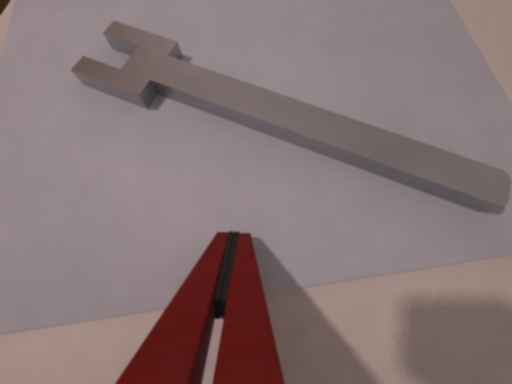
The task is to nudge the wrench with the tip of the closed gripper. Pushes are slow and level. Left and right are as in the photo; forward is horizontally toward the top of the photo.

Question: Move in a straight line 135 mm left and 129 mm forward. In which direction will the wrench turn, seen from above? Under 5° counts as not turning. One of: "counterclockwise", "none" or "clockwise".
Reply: none
